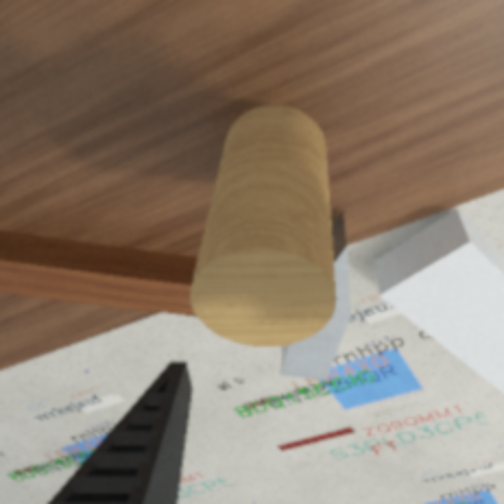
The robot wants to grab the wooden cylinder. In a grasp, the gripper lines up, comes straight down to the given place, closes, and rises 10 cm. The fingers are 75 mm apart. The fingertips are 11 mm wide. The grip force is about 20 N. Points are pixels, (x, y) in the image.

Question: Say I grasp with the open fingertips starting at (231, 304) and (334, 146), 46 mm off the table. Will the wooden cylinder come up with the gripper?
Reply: Yes
